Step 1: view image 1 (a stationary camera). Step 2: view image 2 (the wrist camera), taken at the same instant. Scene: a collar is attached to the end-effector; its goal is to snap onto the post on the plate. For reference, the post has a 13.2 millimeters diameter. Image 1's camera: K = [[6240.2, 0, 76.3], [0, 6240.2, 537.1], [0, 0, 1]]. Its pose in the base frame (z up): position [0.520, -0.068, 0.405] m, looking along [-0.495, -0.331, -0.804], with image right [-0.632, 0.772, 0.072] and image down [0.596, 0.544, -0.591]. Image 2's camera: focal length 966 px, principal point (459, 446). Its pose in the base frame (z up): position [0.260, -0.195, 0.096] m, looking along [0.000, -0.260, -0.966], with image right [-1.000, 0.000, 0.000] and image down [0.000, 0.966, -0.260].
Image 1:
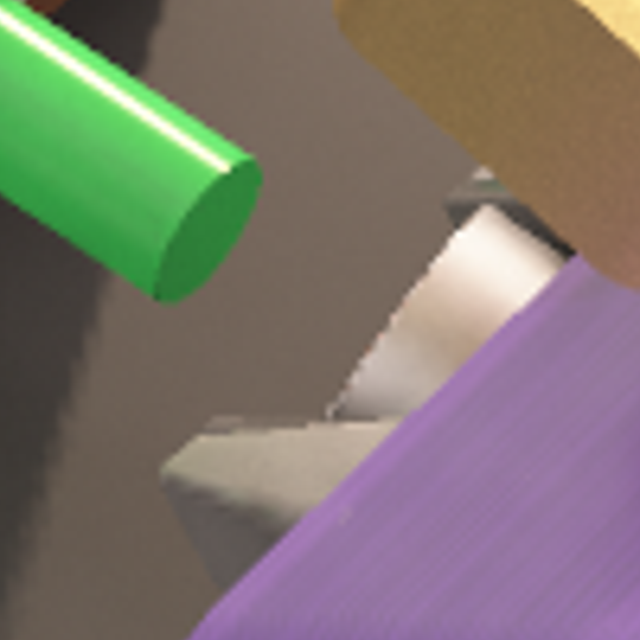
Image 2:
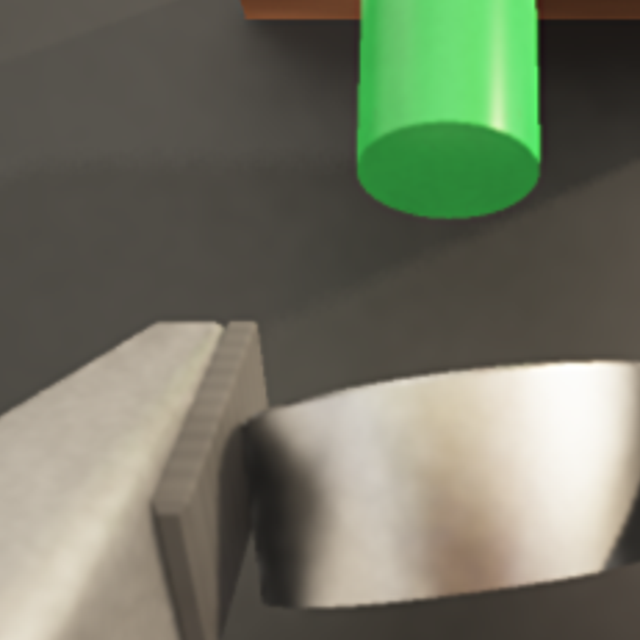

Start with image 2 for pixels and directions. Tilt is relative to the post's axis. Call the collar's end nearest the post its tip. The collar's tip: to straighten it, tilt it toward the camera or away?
Away, by 12.0°.
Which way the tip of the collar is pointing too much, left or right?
It points too much to the left.
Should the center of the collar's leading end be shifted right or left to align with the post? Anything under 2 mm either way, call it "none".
none
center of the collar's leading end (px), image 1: (380, 355)
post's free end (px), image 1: (208, 232)
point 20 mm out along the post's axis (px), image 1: (413, 371)
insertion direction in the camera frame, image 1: [-0.77, -0.54, 0.33]
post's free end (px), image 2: (448, 173)
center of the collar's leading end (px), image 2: (448, 399)
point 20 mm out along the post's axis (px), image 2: (447, 439)
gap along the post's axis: 1.69 cm
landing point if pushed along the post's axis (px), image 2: (448, 179)
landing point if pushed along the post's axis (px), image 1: (208, 238)
